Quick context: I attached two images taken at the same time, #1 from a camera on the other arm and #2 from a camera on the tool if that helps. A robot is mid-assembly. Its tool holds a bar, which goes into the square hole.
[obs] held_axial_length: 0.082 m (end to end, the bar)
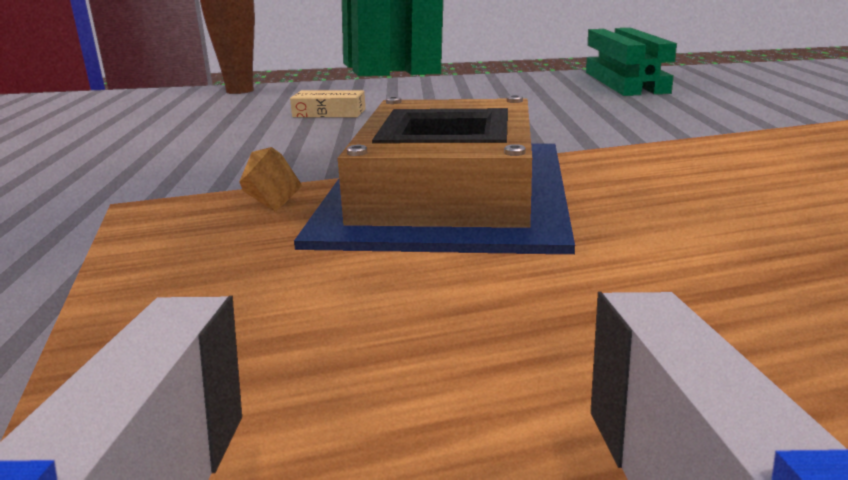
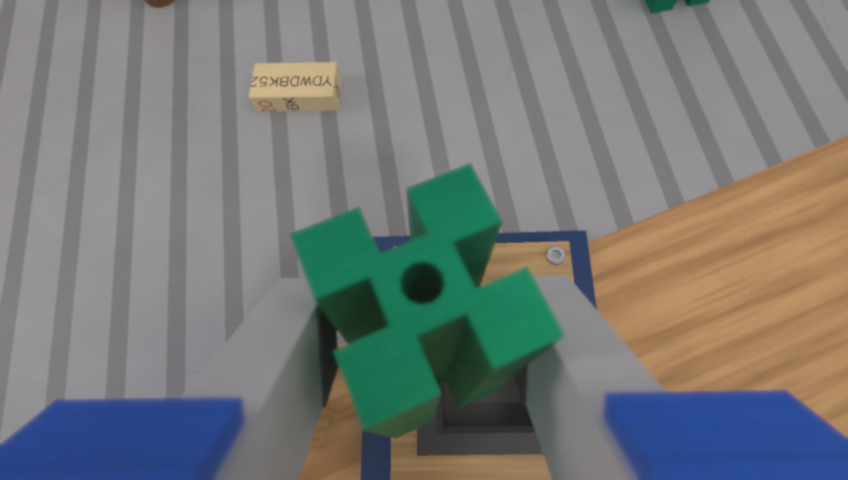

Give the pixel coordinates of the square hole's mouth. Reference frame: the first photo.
[444, 122]
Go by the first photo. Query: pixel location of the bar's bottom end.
[390, 68]
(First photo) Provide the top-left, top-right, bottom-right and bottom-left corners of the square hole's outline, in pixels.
[410, 113], [486, 113], [483, 133], [398, 133]
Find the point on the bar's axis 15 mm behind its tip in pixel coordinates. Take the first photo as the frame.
[390, 26]
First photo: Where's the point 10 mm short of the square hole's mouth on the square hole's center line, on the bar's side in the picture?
[444, 96]
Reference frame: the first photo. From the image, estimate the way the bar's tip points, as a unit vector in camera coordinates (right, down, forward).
[-0.02, 0.92, 0.39]
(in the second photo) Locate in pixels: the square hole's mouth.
[488, 376]
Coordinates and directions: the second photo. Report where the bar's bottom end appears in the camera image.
[423, 365]
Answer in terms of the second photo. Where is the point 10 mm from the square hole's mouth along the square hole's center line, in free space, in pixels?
[490, 373]
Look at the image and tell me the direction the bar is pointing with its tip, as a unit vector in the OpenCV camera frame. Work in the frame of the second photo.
[-0.01, 0.38, 0.92]
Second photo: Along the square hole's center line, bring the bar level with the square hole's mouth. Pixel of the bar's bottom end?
[427, 373]
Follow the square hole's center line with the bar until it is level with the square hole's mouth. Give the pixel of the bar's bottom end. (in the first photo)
[393, 122]
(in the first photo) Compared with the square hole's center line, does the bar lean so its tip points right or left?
left
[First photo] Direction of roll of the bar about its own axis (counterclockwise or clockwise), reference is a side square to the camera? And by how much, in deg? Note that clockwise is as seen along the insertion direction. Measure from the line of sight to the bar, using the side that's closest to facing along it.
14° counterclockwise
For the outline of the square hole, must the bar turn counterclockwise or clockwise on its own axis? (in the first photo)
clockwise
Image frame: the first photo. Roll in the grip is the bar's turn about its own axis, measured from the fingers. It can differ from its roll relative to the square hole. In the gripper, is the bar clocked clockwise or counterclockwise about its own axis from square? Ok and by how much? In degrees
23° counterclockwise
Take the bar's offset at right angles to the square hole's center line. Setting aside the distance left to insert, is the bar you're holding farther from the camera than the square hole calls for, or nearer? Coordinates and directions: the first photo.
Farther
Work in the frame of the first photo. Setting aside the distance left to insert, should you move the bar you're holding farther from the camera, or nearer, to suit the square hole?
Nearer
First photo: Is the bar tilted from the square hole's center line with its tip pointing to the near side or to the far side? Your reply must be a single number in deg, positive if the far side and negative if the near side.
-1
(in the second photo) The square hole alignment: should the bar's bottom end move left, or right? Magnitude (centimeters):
2.00 cm right
